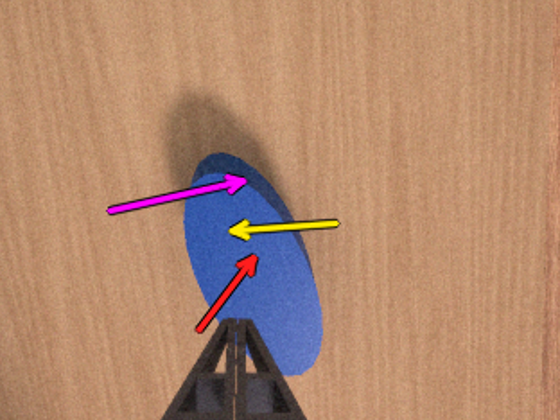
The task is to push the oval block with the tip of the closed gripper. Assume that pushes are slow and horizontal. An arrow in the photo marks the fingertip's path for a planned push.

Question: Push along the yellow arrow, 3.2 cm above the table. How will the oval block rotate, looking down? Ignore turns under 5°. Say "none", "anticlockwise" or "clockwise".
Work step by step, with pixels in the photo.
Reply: The push goes from (336, 223) to (232, 230).
In the photo, it goes mostly left.
The center of mass is at (254, 263). Projected to the push's height, it's at (255, 273).
The push's line passes above the center of mass.
Pushing left, above the center of mass, turns it counterclockwise.
Answer: anticlockwise
